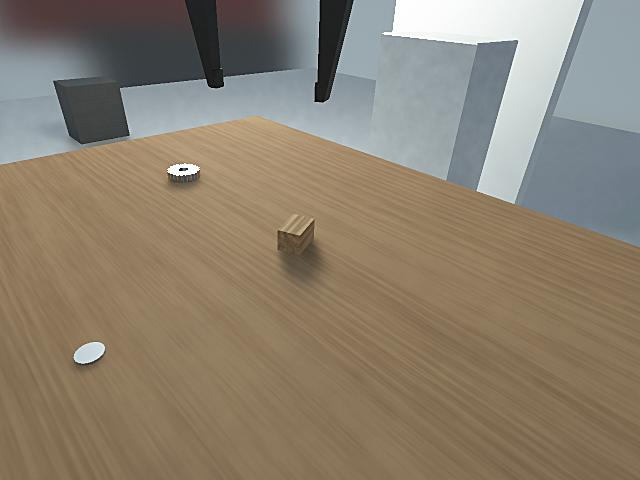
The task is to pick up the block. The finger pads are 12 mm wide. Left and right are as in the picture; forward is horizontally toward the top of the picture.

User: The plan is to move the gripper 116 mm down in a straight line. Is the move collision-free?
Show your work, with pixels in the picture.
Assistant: Path of the gripper's tip: (266, 93) to (270, 218)
Height above the table: 141 mm to 25 mm
Nothing is in the way.
Answer: Yes.
